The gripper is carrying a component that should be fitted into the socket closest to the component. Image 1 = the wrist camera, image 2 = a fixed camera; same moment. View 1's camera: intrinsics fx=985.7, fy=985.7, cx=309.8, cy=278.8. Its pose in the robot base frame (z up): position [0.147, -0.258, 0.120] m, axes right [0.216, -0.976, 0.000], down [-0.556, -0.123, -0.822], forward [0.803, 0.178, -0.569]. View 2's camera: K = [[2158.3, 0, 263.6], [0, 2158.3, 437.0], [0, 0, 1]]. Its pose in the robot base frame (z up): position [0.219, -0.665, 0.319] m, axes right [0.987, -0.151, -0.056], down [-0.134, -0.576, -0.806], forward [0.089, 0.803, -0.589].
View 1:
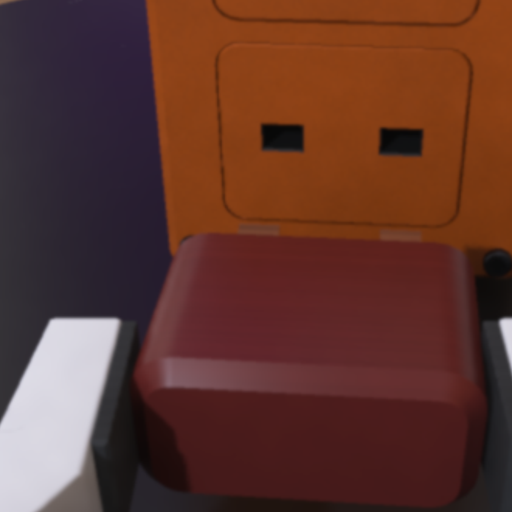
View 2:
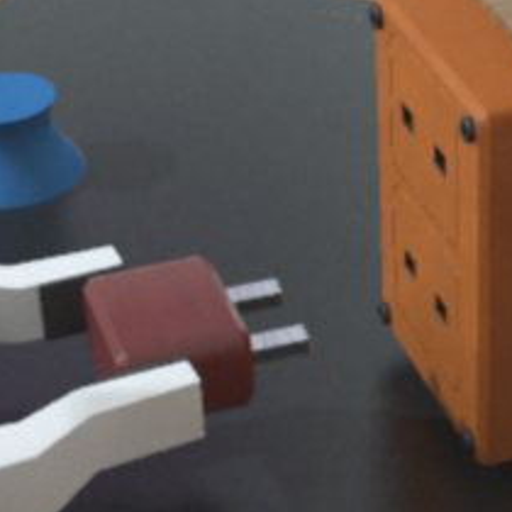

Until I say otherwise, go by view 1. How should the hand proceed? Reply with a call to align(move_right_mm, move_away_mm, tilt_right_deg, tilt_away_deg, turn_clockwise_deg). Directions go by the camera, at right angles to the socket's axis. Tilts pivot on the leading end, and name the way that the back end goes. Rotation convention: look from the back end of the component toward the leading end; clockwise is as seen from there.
align(0.0, 0.0, 0, 0, 0)

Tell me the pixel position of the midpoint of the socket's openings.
x=341, y=140

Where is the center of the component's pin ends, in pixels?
x=329, y=236

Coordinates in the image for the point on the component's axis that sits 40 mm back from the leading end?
x=309, y=407

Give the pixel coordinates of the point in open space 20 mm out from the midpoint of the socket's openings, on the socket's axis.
x=335, y=193

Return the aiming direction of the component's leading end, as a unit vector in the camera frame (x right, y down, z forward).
[0.08, -0.57, 0.82]

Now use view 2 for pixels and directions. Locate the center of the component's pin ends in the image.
x=293, y=314

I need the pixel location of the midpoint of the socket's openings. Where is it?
x=425, y=286

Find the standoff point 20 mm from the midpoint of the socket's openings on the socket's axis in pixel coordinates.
x=347, y=303

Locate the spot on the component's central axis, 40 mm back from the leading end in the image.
x=132, y=348

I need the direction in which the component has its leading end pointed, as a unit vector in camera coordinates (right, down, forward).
[0.96, -0.21, 0.20]

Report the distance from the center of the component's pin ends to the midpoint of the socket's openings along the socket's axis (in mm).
33.7 mm

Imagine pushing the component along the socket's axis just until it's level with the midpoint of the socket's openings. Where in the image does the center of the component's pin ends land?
x=425, y=286

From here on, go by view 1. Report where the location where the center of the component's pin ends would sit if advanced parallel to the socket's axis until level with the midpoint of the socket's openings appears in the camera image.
x=341, y=140

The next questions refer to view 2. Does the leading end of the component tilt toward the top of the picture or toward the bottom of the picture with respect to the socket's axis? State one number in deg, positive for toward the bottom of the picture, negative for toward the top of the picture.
0
